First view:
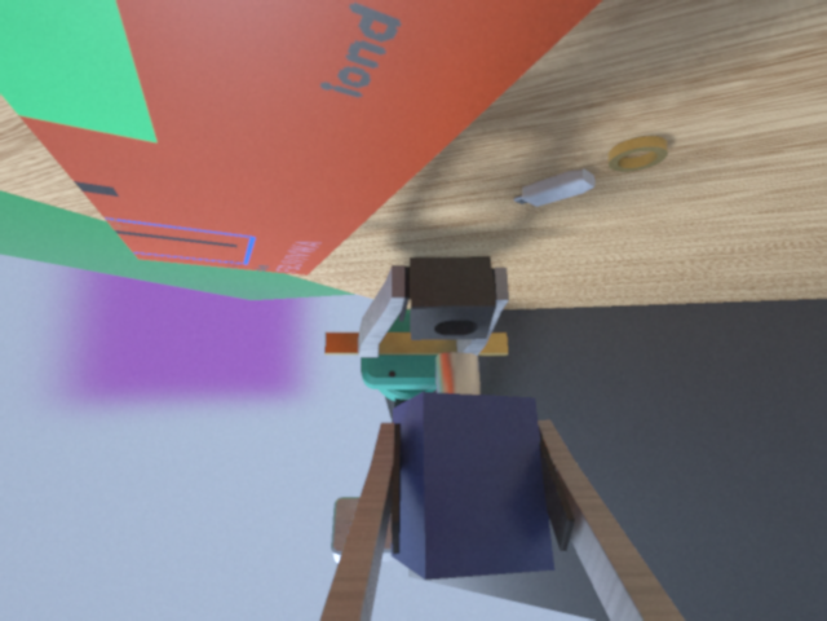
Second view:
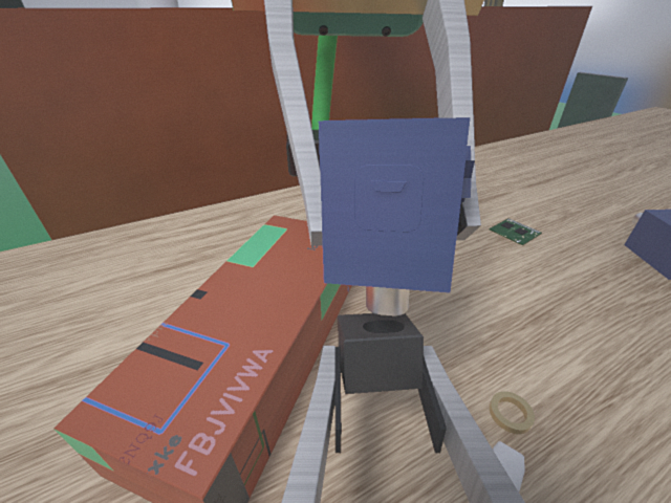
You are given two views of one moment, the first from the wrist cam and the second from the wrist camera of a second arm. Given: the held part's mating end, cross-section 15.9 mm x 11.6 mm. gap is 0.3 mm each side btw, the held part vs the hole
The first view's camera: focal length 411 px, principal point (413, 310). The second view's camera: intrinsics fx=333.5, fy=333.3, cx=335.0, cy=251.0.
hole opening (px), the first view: (456, 328)
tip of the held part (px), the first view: (457, 356)
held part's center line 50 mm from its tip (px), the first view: (463, 506)
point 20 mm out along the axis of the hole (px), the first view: (459, 379)
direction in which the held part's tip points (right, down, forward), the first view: [0.00, -0.93, 0.37]
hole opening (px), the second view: (383, 326)
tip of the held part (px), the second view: (386, 307)
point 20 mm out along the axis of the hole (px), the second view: (383, 277)
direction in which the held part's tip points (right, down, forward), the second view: [0.02, 0.94, 0.35]
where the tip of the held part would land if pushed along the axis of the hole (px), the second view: (386, 331)
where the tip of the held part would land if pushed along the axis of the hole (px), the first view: (455, 333)

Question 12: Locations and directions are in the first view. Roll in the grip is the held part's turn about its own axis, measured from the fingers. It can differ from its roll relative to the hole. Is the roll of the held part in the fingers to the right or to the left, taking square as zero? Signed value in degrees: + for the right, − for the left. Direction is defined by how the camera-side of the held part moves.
+17

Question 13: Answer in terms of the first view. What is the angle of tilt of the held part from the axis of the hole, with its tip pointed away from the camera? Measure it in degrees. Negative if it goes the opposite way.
-9

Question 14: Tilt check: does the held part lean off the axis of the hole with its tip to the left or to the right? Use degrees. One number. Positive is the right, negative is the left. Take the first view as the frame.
+1

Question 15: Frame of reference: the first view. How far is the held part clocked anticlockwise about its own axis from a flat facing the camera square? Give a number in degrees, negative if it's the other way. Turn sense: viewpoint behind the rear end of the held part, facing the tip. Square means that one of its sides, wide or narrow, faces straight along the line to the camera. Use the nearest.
-23

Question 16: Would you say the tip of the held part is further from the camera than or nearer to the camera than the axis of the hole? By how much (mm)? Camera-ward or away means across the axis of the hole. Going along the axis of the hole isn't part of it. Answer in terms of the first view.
further, 4 mm

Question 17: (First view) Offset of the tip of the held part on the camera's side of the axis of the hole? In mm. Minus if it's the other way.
-4

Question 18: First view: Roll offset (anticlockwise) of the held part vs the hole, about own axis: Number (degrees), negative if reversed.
-17
